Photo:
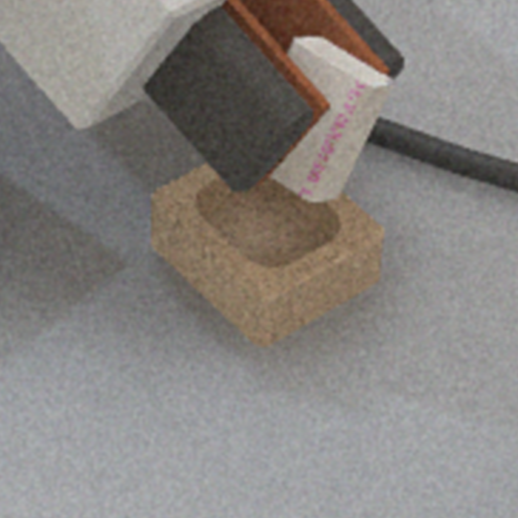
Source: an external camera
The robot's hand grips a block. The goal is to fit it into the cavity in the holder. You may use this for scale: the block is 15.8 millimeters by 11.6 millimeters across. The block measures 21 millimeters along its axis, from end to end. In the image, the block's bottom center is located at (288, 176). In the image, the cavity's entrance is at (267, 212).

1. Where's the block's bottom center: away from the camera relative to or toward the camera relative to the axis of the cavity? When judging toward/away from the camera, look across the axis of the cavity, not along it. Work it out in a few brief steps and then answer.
Bottom at (288, 176), cavity at (267, 212)
Gap along the axis ≈ 12.4 mm
Pushed straight in, it lands at (285, 228)
Its miss has a component of 15.0 px toward the camera
Scale that way ≈ 4.25 px/mm
Offset = 15.0 / 4.25 = 3.5 mm
=> Toward

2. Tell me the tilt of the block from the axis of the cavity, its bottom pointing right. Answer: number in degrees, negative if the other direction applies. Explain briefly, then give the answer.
Bottom at (288, 176)
20 mm back along its center line: (341, 69)
If it were straight, that would be at (294, 86)
The difference has a component of 45.9 px right
At about 6.25 px/mm, that's 45.9 / 6.25 = 7.3 mm
Its rear end leans asin(7.3 / 20) = 21° that way, so its bottom points left
=> -21

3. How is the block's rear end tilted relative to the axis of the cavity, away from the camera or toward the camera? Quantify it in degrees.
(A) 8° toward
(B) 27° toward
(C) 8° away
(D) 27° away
D

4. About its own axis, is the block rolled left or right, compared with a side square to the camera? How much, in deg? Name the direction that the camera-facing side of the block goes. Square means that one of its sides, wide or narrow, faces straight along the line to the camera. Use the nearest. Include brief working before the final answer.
Across its bottom, its midline runs from (250, 152) to (327, 200)
Square to the camera, that would run from (245, 154) to (331, 197)
So it's rolled about 20° left
=> 20° left

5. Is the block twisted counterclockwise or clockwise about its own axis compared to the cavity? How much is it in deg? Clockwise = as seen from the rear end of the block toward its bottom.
16° counterclockwise
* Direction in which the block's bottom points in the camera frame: [-0.42, 0.83, 0.36]
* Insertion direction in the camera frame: [-0.05, 0.64, 0.77]
